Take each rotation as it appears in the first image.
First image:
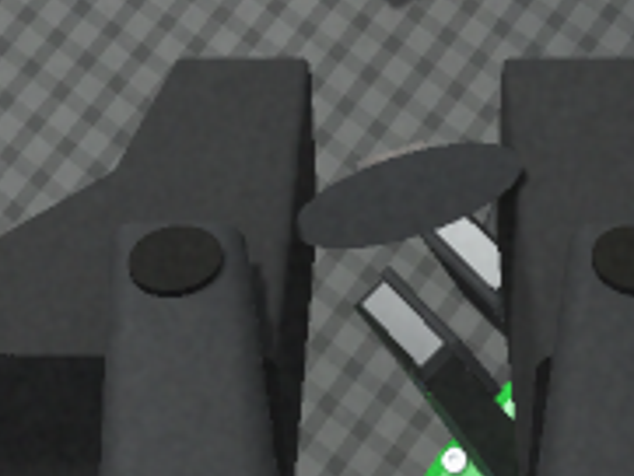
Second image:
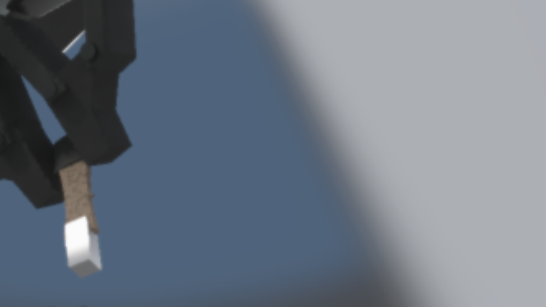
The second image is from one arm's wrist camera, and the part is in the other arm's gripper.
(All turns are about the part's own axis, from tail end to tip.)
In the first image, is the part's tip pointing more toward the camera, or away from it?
Away
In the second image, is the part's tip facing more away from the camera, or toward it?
Toward
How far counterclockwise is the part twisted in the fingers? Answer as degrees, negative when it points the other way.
17
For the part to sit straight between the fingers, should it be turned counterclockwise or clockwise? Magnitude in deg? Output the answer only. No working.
17 deg clockwise
